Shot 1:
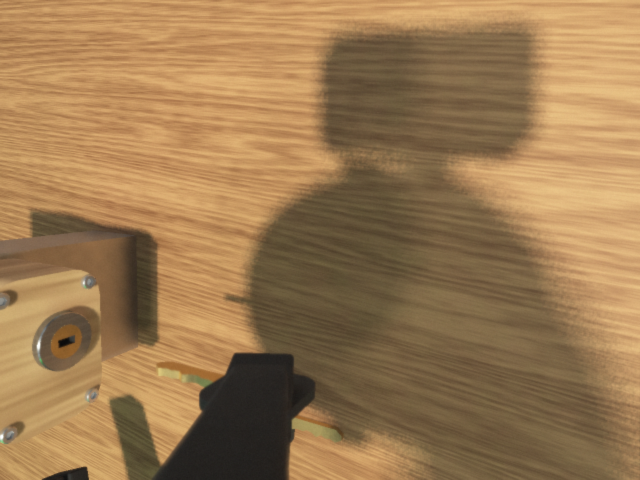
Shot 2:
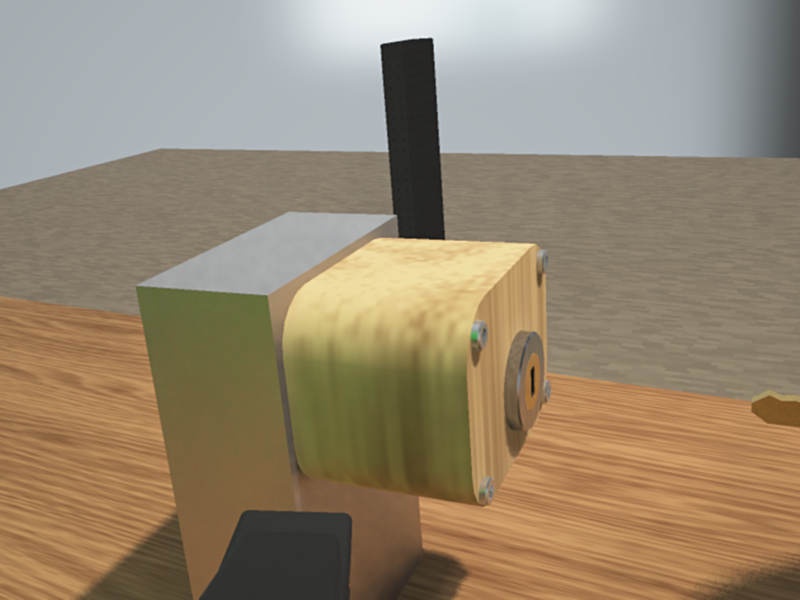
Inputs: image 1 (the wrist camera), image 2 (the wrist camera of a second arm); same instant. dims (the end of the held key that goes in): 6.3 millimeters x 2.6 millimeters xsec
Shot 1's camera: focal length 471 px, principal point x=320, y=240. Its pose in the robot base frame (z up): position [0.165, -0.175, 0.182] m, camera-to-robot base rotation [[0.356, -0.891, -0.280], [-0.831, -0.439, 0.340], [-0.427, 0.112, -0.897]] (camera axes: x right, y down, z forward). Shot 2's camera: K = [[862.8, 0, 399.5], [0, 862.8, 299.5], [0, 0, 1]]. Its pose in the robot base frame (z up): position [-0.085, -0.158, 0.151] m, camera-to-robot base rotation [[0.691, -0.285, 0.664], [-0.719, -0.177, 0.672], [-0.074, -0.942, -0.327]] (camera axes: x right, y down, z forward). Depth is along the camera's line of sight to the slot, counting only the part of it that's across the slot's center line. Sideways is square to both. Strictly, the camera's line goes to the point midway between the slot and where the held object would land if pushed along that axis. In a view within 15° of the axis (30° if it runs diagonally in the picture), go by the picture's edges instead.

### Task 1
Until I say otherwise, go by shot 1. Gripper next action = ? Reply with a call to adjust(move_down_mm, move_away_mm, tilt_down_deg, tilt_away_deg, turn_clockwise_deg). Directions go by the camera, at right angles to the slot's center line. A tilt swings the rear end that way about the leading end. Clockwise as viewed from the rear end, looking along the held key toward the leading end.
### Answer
adjust(-0.1, 0.0, 0, 0, 0)
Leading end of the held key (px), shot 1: x=158, y=366
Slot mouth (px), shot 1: x=66, y=341
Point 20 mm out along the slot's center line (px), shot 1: x=106, y=352
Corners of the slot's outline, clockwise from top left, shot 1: x=58, y=340, x=74, y=334, x=75, y=342, x=58, y=348
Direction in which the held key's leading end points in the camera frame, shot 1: [-0.90, -0.09, 0.42]
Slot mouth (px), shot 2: x=532, y=381
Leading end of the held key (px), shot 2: x=751, y=404
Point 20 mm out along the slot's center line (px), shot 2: x=628, y=391
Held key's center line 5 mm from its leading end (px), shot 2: x=779, y=407
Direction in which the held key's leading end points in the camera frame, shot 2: [-0.92, -0.07, 0.39]
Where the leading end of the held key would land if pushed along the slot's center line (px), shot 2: x=532, y=381
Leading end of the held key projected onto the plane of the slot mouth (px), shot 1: x=66, y=341
